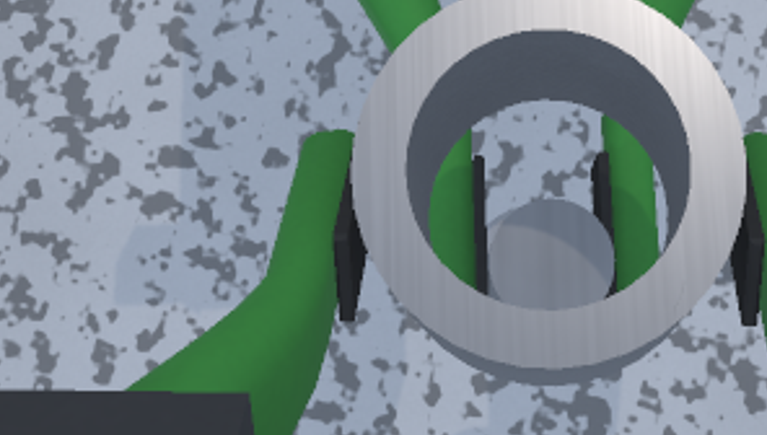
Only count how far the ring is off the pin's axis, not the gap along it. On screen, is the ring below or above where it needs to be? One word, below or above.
above
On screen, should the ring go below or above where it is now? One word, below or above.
below
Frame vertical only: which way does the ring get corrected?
Toward the bottom
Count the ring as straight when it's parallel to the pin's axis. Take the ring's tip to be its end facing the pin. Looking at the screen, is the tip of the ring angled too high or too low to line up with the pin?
Too low
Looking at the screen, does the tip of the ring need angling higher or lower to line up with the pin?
Higher
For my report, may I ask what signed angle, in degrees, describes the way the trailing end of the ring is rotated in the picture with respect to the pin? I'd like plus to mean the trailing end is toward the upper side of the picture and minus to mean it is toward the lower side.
+6°
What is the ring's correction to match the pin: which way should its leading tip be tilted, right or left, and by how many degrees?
Left, 3 degrees
